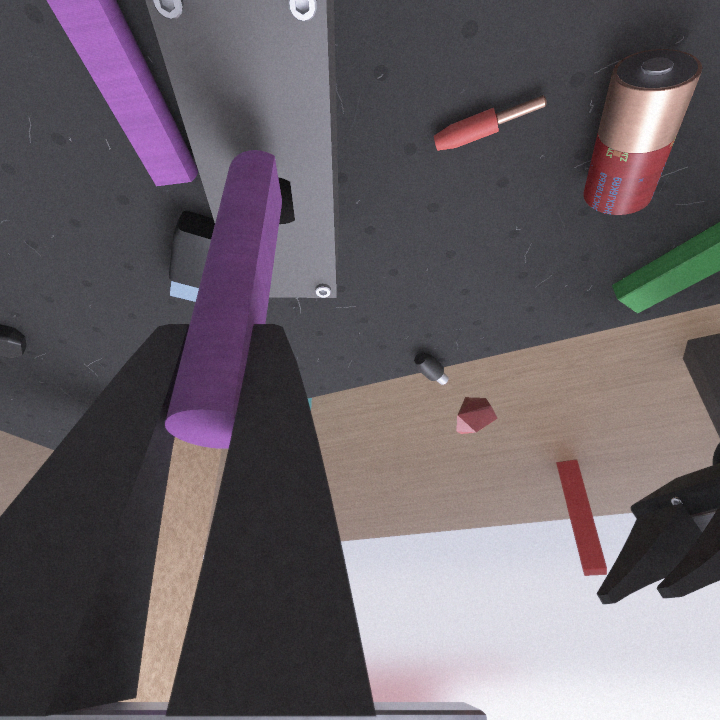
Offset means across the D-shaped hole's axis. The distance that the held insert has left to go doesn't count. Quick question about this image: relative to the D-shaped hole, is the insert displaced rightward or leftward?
It's displaced leftward.
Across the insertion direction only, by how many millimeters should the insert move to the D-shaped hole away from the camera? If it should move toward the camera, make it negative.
+15 mm
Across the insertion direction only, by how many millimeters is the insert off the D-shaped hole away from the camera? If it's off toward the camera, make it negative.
-15 mm
